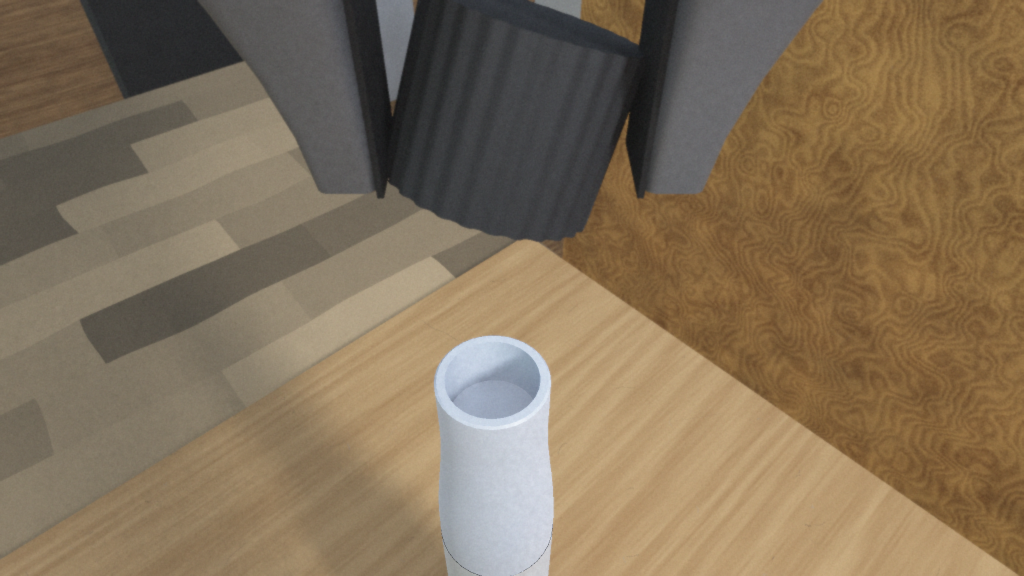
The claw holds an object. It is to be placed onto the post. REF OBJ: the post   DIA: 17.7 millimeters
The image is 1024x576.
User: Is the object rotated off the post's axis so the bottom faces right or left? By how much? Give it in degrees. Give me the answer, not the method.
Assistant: Left, 17 degrees

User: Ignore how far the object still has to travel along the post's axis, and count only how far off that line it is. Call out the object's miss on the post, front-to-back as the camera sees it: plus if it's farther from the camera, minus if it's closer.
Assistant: +1.2 mm

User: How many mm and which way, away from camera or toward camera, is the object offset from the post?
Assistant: 1.2 mm away from the camera.

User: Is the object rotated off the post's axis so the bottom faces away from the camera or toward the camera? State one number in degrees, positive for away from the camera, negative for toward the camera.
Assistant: -15

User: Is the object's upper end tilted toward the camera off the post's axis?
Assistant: No
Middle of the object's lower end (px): (486, 189)
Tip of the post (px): (492, 378)
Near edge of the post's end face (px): (493, 428)
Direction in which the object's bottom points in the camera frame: [-0.29, 0.84, 0.47]

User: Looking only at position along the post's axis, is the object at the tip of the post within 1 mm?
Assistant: No
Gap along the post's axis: 34.4 mm
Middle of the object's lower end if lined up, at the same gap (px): (486, 196)
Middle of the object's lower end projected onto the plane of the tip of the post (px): (492, 372)
